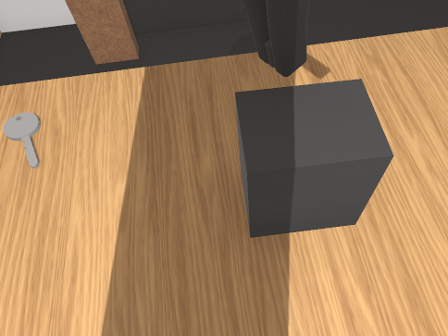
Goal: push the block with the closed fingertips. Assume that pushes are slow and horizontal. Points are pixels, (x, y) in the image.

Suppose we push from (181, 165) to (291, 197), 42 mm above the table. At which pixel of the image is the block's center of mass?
(301, 165)

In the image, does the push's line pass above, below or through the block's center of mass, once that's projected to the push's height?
Below it

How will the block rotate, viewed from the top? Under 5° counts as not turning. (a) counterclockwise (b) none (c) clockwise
a
